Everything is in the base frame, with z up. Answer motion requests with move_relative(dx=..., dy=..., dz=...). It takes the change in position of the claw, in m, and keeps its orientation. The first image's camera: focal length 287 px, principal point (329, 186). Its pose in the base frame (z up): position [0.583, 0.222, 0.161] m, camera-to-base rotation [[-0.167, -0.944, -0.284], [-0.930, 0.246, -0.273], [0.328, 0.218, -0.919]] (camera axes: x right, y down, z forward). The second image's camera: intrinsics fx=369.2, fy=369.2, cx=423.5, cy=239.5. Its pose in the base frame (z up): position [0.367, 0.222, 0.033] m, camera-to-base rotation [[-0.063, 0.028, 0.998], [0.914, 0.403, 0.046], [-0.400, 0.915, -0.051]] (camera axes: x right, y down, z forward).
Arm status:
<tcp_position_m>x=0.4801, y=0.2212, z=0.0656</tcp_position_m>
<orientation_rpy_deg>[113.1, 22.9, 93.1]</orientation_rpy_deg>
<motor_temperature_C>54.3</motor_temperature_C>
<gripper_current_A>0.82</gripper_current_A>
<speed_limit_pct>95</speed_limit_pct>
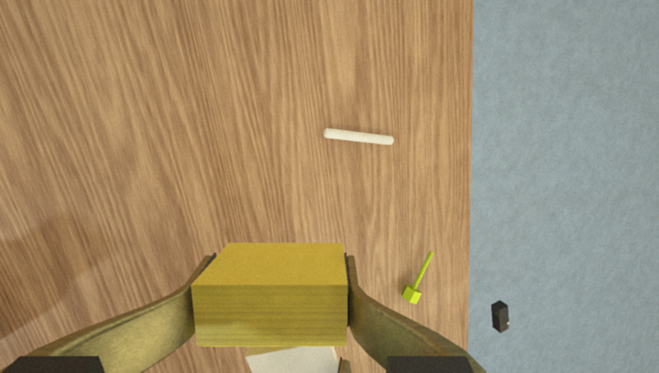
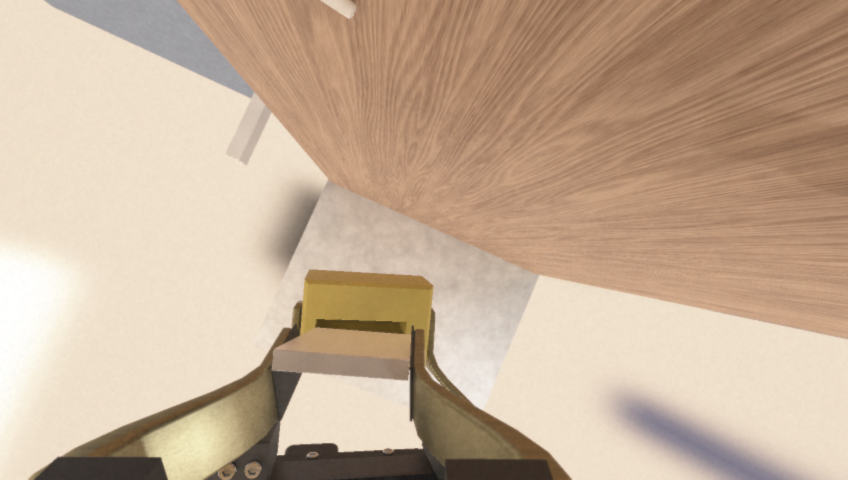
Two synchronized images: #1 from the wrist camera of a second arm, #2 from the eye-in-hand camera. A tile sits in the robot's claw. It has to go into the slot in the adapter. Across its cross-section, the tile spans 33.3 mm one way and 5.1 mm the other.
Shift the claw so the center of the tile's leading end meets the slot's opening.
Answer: move_relative(dx=0.0116, dy=-0.0022, dz=-0.0005)
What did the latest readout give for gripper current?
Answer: 0.82 A
